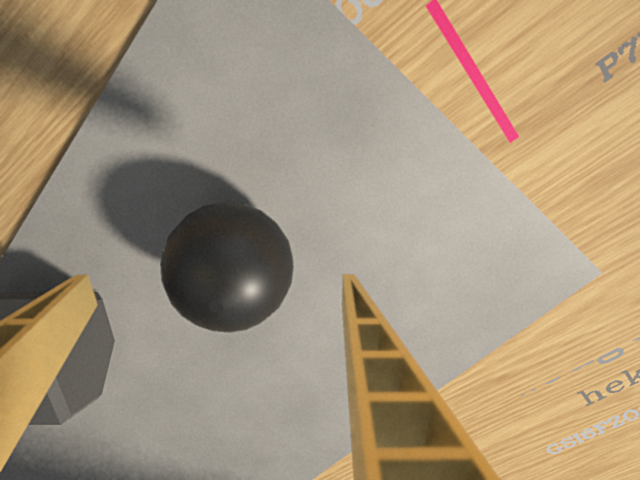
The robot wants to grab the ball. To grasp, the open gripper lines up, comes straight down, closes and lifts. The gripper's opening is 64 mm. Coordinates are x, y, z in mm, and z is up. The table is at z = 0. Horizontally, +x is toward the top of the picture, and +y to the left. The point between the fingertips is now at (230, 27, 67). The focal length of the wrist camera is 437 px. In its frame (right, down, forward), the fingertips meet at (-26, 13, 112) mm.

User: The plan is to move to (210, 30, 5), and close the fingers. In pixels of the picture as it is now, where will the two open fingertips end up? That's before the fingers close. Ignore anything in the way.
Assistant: (166, 239) and (324, 239)

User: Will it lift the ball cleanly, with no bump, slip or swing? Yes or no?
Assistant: Yes

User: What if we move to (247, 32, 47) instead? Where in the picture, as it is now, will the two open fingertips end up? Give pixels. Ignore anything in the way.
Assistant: (89, 198) and (319, 198)

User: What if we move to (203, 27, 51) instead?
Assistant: (137, 328) and (337, 327)

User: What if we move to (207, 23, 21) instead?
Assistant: (172, 266) and (343, 266)
